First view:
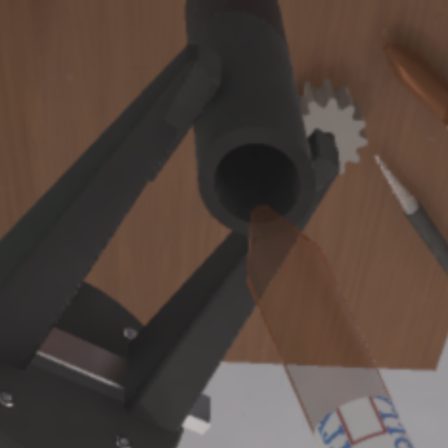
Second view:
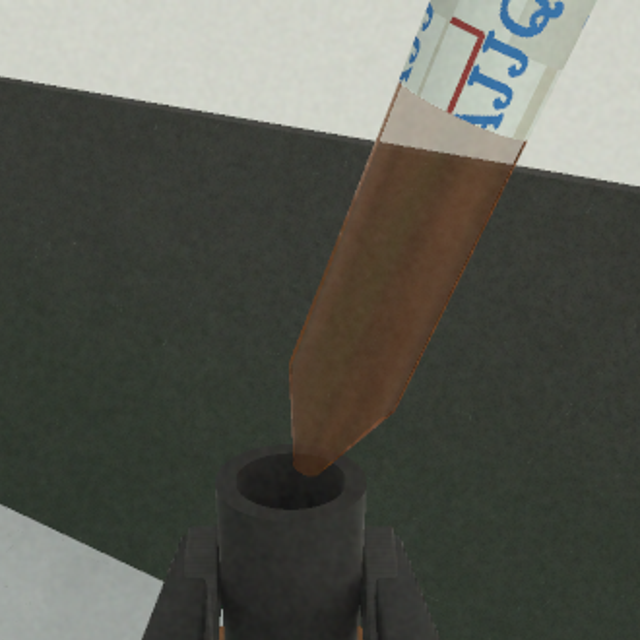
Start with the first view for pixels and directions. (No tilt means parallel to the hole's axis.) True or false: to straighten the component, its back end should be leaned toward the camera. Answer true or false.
true
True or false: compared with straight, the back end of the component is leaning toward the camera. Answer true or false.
false
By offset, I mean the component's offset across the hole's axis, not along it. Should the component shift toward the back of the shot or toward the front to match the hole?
Toward the front
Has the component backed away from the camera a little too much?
Yes
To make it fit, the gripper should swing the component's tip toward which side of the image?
Right
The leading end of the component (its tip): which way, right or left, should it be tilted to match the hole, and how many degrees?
Right, 13°
